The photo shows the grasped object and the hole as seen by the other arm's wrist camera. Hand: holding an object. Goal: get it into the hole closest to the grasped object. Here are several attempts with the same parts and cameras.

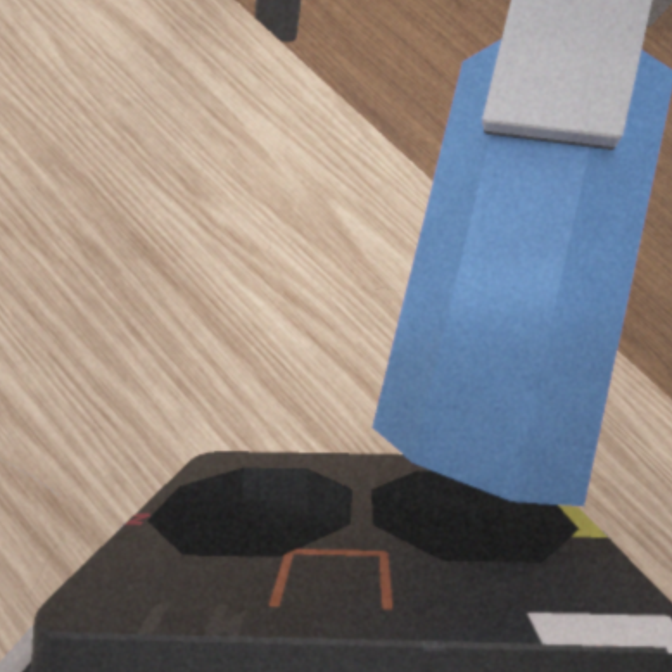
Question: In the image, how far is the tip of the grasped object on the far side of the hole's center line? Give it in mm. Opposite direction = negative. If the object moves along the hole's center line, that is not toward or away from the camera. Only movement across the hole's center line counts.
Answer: -5
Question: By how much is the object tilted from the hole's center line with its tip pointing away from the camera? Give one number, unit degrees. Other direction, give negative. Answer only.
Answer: -4
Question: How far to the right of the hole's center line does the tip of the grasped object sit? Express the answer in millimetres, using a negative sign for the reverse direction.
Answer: 1
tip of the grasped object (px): [474, 453]
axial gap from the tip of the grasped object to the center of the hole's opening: 12 mm

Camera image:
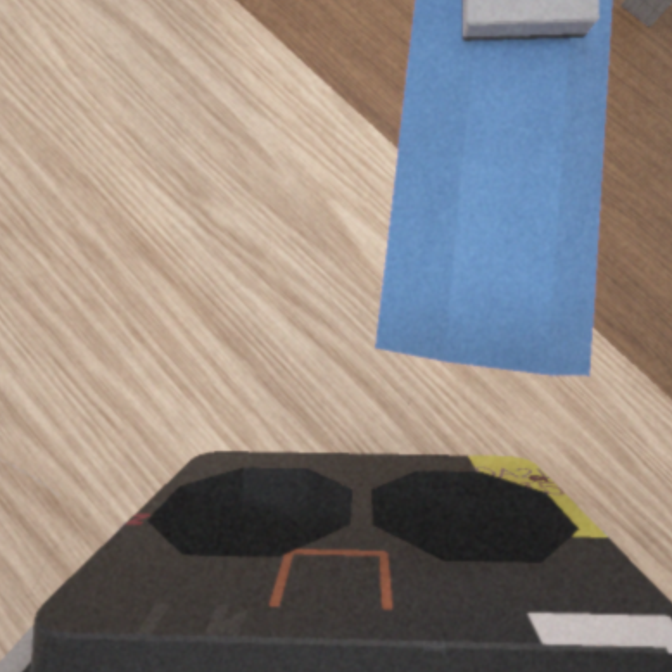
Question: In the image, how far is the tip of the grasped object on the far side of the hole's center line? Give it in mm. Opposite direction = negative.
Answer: -6
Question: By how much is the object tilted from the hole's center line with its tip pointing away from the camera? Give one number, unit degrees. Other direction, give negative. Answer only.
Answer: -4
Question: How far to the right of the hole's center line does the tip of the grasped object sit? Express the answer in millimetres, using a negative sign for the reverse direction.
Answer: 1
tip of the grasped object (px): [472, 358]
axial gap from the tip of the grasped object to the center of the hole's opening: 30 mm

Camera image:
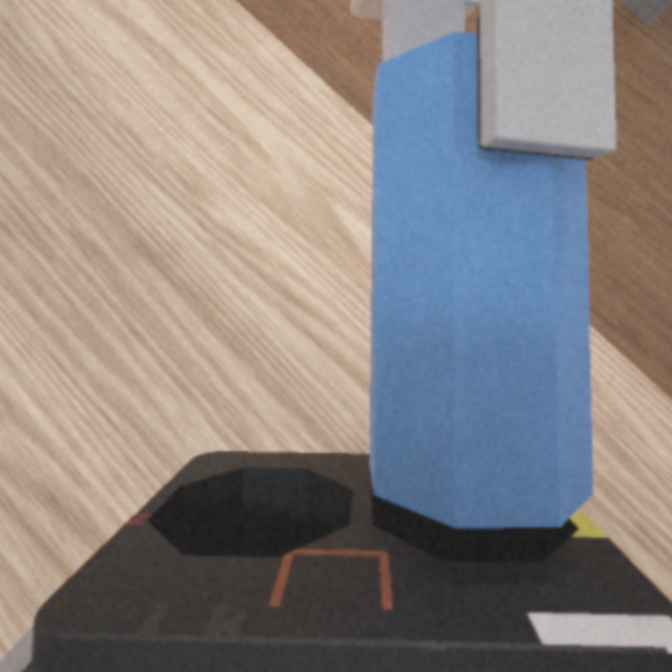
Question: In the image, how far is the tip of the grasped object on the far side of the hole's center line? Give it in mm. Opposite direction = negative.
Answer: -7
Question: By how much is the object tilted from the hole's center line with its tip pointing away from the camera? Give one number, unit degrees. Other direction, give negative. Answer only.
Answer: 0
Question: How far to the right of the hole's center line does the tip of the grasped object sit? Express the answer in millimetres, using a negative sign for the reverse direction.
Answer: 1
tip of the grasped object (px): [472, 476]
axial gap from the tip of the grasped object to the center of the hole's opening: 9 mm

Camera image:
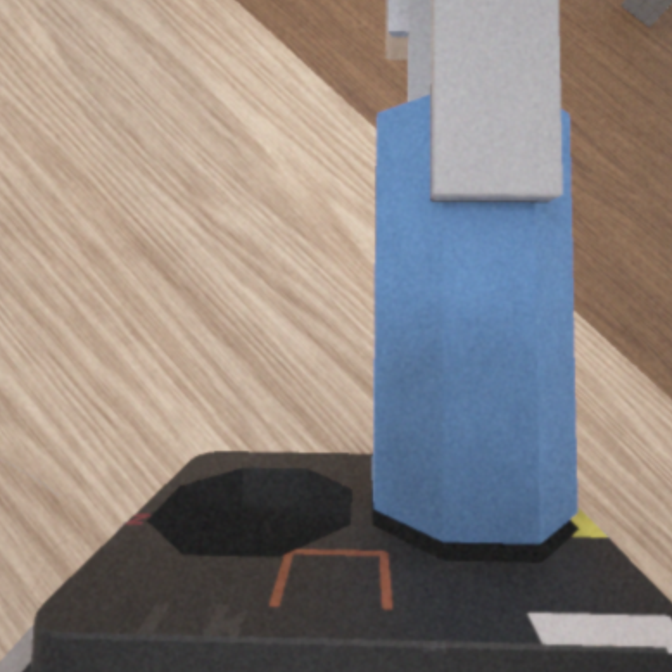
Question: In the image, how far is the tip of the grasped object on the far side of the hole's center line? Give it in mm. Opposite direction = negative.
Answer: 0
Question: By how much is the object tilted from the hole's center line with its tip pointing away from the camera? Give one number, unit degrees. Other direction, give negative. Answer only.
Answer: 0
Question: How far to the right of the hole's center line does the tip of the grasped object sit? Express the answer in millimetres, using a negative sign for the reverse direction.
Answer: 0
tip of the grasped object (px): [466, 492]
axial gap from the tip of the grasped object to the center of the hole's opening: 3 mm

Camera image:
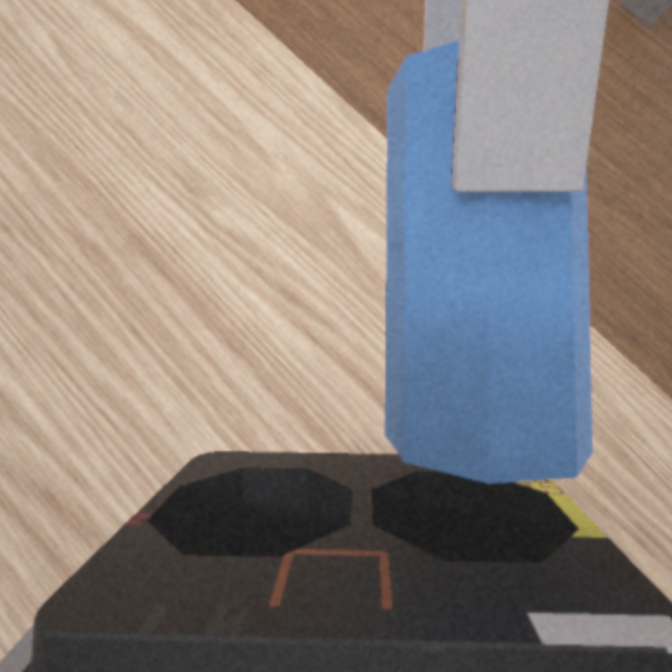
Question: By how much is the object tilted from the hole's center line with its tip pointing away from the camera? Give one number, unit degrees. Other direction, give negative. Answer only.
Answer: 0
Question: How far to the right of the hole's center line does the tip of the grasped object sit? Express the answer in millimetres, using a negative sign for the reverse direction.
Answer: 3
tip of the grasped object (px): [483, 443]
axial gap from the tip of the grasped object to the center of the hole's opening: 12 mm

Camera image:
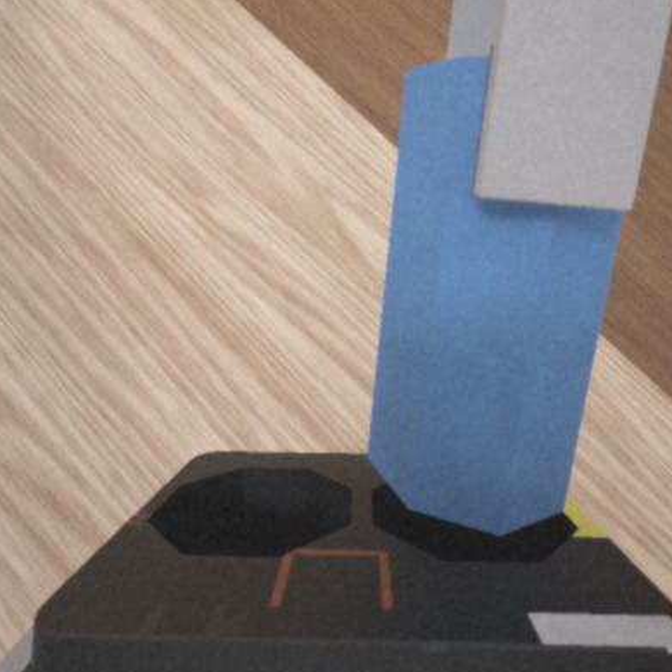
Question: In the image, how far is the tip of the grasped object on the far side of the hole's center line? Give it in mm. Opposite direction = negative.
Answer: 3
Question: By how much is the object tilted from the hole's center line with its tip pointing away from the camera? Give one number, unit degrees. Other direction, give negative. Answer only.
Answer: 14
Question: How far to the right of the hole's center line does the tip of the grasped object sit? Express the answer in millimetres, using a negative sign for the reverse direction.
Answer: -1
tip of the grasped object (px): [463, 459]
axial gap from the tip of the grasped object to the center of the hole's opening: 8 mm

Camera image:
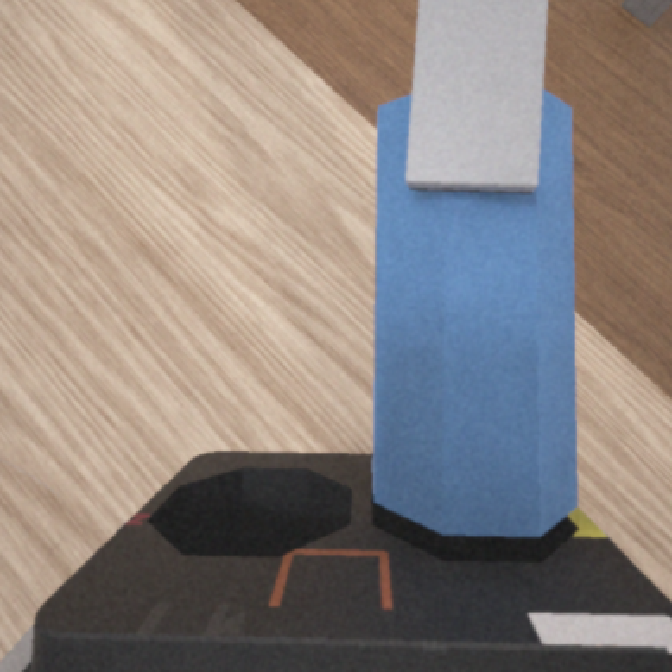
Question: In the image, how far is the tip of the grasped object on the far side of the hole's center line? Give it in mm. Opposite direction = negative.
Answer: 0
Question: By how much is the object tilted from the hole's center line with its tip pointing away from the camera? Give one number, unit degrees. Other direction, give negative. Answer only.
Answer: 0
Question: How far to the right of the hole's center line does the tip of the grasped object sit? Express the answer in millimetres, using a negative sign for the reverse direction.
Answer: 0
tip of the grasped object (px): [466, 486]
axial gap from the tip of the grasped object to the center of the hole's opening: 4 mm

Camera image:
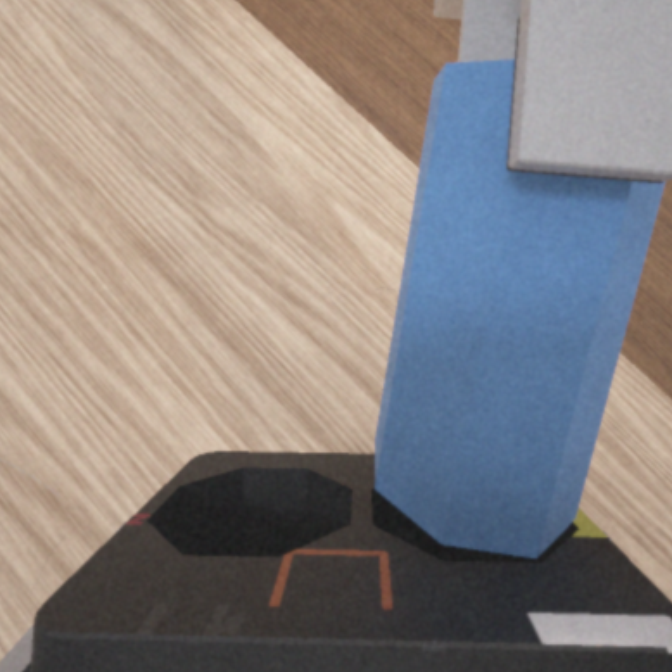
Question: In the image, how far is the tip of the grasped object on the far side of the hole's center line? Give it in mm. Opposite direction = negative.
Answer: 0
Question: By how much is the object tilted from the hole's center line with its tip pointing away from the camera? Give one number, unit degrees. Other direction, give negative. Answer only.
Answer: 13
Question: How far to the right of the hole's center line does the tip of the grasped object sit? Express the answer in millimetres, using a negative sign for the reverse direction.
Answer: 0
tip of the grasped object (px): [466, 476]
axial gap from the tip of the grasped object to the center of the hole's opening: 6 mm
